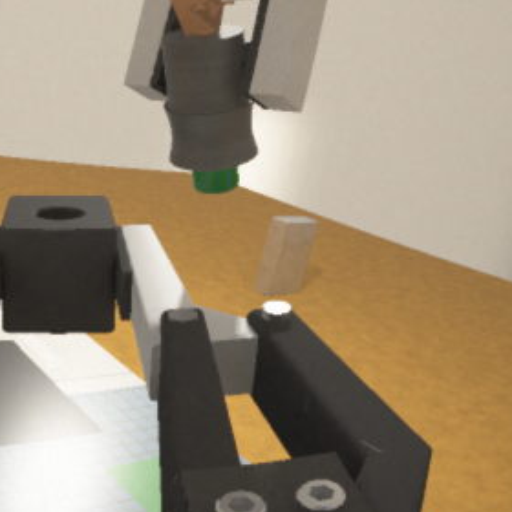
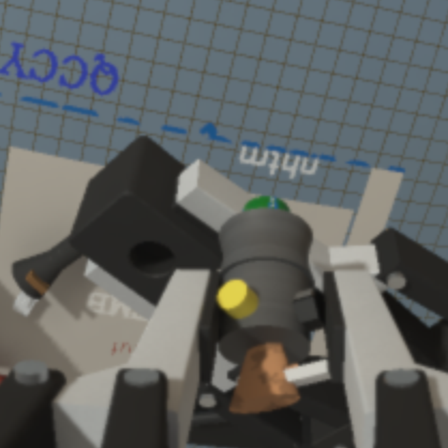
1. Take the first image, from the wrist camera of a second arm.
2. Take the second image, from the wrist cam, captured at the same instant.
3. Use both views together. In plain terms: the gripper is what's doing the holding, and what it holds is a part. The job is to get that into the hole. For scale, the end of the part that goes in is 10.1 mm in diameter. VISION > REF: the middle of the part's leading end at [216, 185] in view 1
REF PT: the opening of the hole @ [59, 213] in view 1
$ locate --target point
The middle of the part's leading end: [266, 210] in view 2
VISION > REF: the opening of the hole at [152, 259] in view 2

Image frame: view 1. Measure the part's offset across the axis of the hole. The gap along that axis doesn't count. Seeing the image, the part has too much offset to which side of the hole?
The right

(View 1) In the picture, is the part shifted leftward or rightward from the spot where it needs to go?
It's shifted rightward.

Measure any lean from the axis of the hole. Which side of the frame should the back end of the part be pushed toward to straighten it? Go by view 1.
Right

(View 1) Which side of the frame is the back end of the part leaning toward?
Left

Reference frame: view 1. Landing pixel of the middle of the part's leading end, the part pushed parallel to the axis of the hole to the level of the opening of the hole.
[215, 214]

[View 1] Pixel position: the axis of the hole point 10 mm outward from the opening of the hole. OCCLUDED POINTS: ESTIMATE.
[59, 168]

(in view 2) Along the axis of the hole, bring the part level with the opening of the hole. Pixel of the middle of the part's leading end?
[267, 191]

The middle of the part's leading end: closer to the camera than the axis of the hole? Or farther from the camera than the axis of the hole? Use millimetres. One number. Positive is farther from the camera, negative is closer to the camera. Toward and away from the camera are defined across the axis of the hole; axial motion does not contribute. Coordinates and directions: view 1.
0

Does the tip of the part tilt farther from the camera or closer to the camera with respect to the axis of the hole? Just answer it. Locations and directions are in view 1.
Farther

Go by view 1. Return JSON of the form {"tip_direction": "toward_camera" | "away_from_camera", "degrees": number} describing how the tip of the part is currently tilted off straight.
{"tip_direction": "away_from_camera", "degrees": 10}

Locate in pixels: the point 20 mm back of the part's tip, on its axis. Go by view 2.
[265, 289]

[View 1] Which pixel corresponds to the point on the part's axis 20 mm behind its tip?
[208, 96]

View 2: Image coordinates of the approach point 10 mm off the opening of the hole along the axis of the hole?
[146, 288]

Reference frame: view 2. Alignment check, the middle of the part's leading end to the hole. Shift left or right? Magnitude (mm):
23 mm left

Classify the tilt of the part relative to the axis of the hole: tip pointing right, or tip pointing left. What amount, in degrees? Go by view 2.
3 degrees left

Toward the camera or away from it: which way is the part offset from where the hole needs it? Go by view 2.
Toward

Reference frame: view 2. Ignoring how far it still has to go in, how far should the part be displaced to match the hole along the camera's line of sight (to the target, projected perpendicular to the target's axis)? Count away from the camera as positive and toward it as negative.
+24 mm
